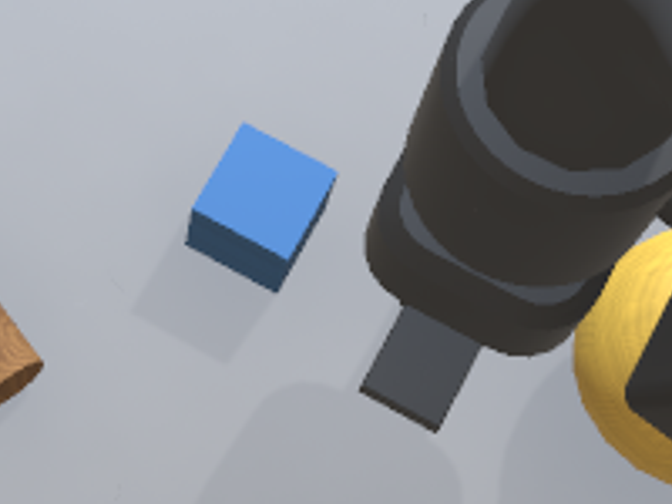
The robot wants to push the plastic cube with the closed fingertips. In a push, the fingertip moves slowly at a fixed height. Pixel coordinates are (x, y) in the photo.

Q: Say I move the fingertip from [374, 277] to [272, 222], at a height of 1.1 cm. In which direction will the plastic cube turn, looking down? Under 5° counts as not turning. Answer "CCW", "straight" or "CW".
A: straight
